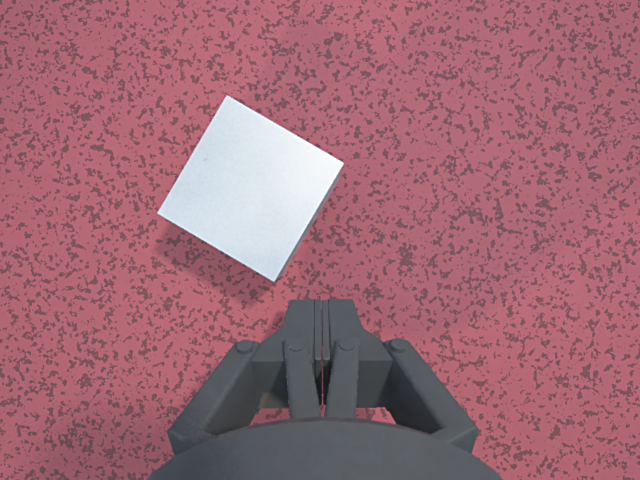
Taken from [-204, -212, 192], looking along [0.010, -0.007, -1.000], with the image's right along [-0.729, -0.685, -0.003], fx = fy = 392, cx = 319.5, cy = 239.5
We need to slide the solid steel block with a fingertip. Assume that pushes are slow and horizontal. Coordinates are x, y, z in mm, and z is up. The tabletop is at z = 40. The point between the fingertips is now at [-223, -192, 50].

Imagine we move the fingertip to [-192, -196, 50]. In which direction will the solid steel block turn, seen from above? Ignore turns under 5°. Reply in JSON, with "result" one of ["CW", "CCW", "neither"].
{"result": "CW"}

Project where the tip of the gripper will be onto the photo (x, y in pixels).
[265, 253]

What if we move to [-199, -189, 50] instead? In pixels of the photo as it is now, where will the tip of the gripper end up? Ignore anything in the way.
[267, 281]

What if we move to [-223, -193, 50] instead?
[323, 320]

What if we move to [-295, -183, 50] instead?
[450, 475]

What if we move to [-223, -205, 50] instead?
[345, 296]
